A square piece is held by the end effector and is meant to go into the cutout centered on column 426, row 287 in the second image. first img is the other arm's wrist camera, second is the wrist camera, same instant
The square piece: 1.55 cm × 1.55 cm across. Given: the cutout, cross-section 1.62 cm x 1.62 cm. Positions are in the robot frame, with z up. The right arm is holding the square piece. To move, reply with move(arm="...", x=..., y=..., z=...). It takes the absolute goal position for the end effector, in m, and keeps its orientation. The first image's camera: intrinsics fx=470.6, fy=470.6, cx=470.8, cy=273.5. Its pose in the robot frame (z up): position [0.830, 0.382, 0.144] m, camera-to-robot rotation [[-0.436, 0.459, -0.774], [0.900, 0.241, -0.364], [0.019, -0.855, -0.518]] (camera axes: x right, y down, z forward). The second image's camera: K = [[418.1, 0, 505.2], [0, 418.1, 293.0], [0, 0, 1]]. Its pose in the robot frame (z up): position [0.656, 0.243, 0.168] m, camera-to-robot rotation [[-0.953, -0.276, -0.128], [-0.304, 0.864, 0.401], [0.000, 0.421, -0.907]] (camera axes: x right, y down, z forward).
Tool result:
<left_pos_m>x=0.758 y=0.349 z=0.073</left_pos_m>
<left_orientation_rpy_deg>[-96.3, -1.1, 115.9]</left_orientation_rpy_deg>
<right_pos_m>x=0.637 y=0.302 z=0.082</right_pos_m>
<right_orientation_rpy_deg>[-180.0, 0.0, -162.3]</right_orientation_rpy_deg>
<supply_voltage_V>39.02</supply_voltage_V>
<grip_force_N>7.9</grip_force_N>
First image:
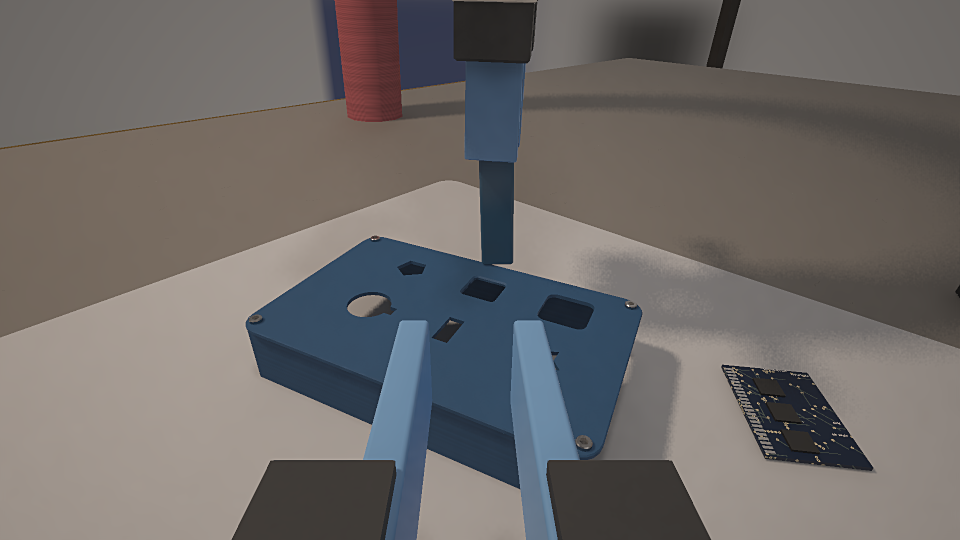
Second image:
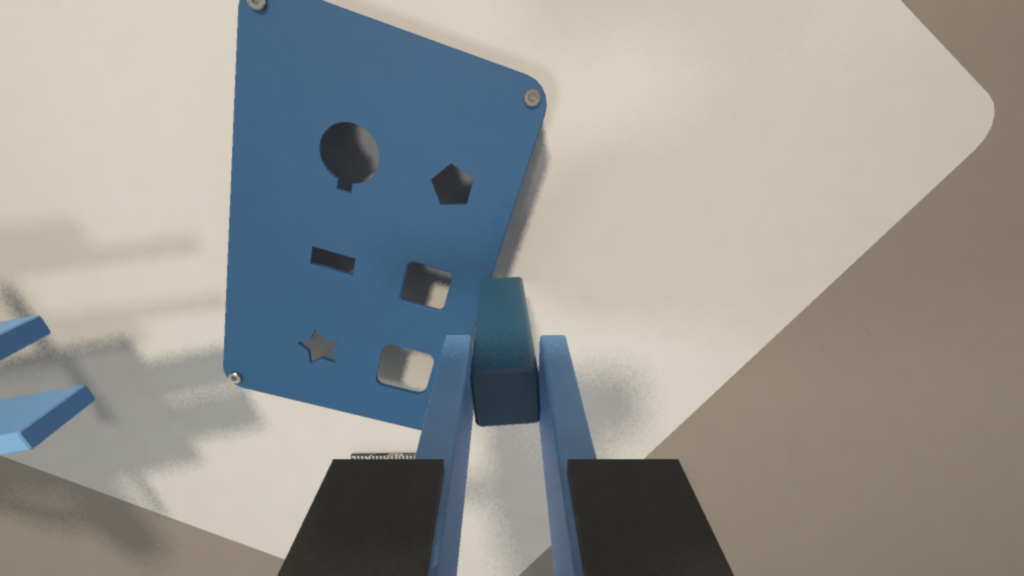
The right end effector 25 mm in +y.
move(arm="right", x=0.637, y=0.327, z=0.082)

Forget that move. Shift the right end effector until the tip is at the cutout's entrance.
move(arm="right", x=0.665, y=0.307, z=0.081)
